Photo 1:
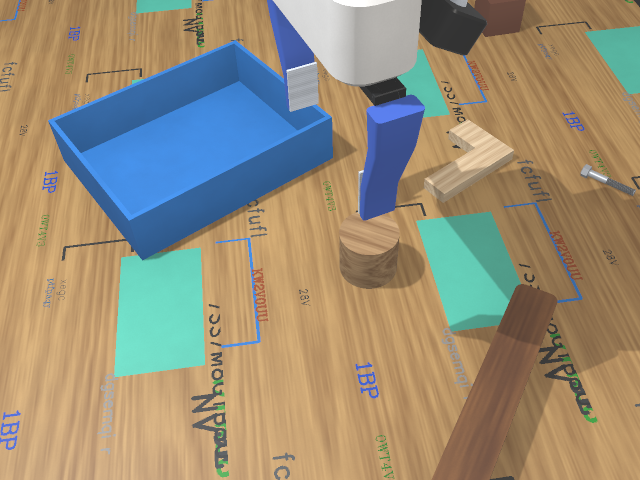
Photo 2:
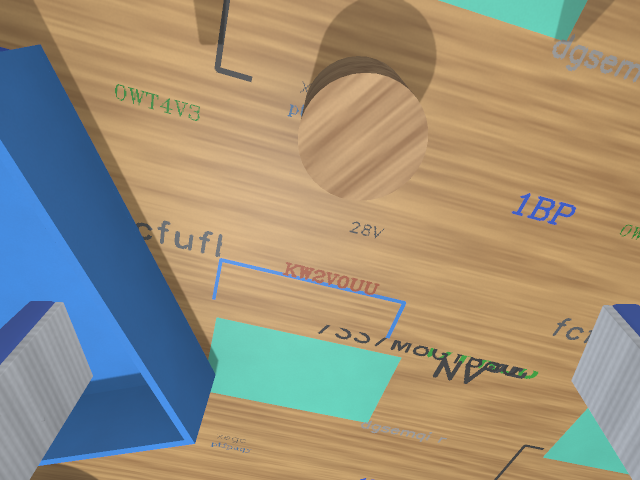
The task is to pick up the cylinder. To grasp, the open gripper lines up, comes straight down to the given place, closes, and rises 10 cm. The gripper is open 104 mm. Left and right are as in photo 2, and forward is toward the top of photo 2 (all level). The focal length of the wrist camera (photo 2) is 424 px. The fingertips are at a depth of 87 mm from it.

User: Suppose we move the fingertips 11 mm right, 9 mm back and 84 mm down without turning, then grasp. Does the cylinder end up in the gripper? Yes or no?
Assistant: No

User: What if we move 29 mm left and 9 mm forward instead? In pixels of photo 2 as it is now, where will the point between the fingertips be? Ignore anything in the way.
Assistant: (182, 304)

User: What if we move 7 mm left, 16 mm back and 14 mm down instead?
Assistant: (299, 347)

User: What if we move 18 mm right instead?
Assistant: (418, 343)

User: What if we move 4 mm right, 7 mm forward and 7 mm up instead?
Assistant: (348, 342)
